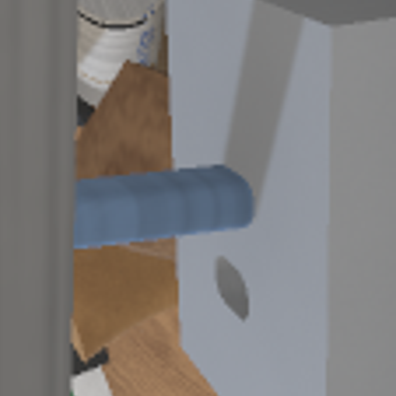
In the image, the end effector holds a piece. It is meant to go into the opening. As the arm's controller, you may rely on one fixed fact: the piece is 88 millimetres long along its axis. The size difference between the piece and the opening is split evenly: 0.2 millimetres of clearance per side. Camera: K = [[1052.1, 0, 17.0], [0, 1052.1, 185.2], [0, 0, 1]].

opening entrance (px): [231, 287]
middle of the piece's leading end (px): [232, 195]
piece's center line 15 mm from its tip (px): [131, 207]
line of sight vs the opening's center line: 70 degrees
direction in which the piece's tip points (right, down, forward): [0.95, -0.10, 0.29]
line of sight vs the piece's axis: 62 degrees
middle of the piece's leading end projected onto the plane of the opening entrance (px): [237, 194]
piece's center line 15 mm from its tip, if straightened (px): [127, 214]
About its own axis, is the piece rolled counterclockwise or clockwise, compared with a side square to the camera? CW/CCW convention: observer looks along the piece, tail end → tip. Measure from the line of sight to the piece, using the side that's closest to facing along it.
clockwise
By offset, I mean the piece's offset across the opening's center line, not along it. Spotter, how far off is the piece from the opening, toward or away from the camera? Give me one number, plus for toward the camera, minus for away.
+10 mm
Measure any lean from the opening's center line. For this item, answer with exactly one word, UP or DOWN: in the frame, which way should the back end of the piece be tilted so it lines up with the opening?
DOWN
